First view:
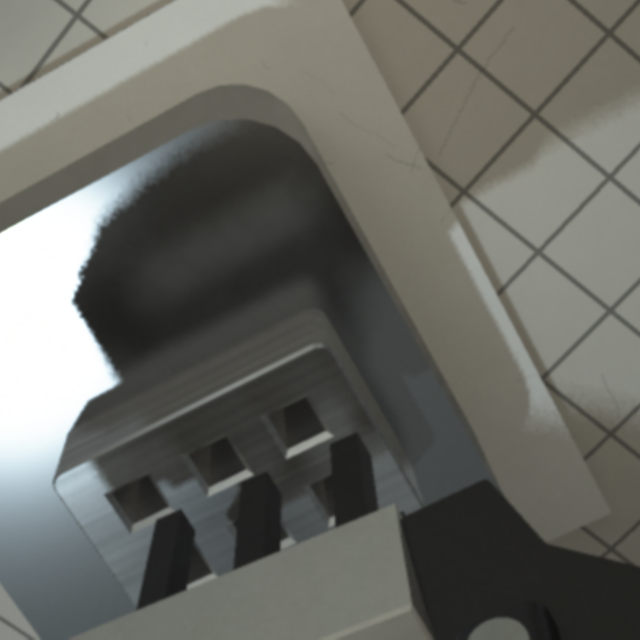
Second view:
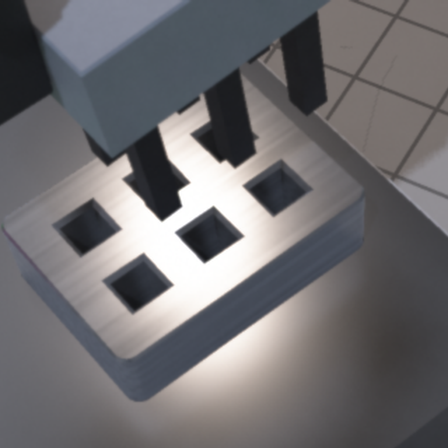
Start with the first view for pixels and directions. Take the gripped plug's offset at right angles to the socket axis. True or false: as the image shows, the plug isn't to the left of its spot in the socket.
True
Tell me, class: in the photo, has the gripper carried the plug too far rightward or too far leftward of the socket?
It has carried it too far rightward.
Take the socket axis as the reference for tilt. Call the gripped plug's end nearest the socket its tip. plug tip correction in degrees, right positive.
-3.9
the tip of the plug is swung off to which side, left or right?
right
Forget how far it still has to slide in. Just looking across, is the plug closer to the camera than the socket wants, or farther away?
closer
